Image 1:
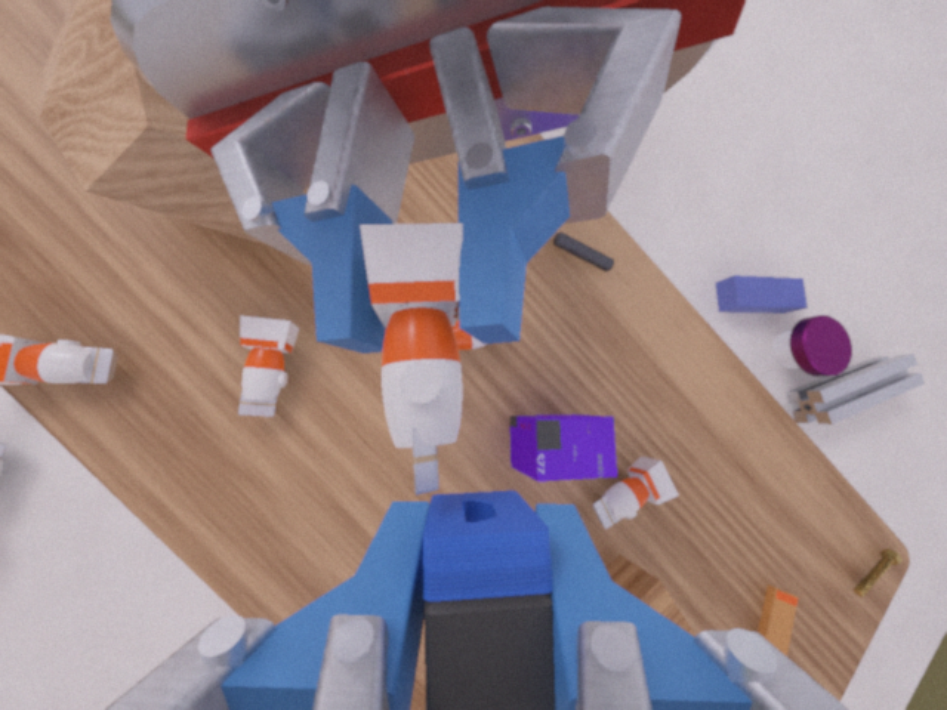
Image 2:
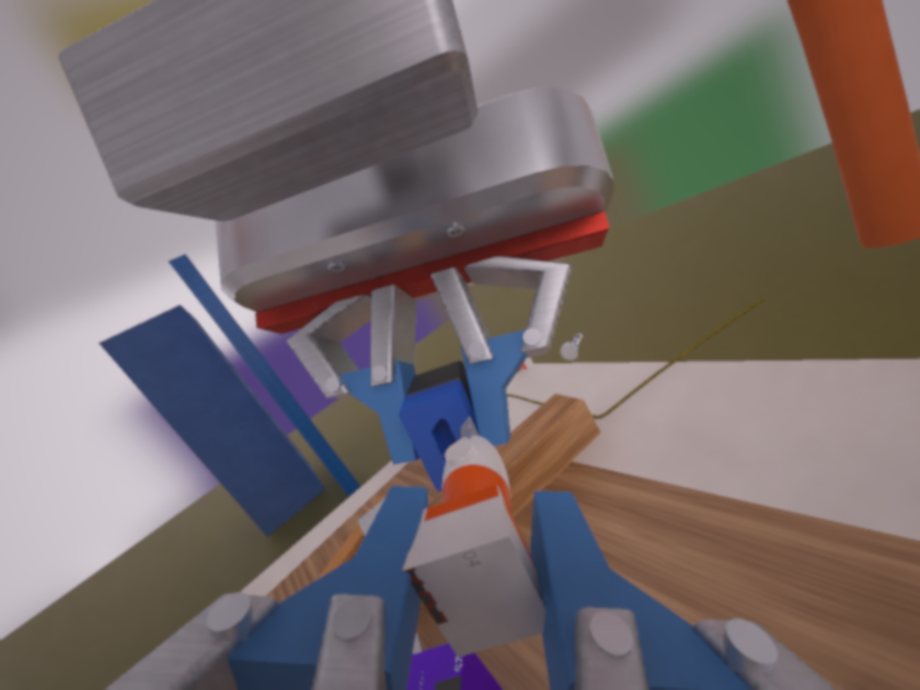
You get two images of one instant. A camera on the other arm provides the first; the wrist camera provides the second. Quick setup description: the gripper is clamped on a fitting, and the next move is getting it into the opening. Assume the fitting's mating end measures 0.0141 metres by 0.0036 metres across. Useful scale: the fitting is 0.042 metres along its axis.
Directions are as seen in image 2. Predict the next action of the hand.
Tilt the fitting's back end 2° left, pivoting on its tip. Roll it 2° clockwise, as seen from its back end. Move the fitting 7.0 mm left and 5.4 mm to the far side. Then slide it straight in.
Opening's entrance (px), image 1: [479, 508]
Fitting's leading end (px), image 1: [428, 485]
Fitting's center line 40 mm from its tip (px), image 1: [415, 260]
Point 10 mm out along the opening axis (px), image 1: [477, 449]
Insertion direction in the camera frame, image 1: [0.04, 0.99, -0.16]
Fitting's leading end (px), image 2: [473, 439]
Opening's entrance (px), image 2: [447, 444]
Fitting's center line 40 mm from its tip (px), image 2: [480, 589]
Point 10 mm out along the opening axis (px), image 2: [443, 468]
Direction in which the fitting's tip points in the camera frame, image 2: [0.01, -0.32, 0.95]
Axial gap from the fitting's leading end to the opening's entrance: 4.6 mm
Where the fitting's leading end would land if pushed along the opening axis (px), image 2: [473, 429]
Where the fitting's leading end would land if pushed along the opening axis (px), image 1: [428, 514]

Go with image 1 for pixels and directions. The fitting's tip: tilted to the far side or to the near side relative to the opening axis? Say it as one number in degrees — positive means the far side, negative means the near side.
0
